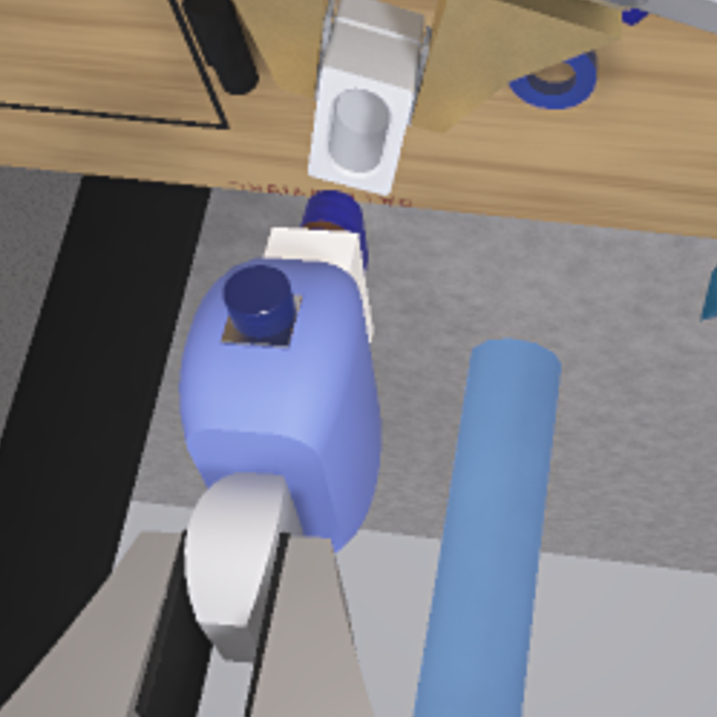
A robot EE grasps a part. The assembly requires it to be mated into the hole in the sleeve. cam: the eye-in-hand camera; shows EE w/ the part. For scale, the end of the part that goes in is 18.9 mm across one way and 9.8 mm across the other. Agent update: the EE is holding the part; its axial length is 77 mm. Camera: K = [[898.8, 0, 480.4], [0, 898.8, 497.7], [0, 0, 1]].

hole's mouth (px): (358, 135)
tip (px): (339, 230)
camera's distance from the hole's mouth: 18.9 cm
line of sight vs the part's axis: 45°
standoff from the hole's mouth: 28.0 mm
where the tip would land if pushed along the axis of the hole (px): (360, 123)
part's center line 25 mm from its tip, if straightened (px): (316, 343)
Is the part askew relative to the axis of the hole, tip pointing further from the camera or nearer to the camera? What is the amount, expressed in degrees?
1° further
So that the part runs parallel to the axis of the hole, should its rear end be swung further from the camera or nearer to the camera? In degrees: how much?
1° further
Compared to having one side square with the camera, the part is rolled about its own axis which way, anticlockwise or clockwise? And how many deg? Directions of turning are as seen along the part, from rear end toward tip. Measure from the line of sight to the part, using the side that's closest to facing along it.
18° anticlockwise
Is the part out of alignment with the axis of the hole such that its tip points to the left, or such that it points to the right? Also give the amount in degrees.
2° right
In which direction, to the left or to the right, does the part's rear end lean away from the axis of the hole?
left
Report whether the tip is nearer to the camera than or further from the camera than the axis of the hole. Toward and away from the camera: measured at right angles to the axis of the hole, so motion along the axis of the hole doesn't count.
nearer
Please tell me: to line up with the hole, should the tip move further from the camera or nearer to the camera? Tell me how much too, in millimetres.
3.0 mm further
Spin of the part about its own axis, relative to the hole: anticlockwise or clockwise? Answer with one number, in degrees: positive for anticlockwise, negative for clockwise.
16
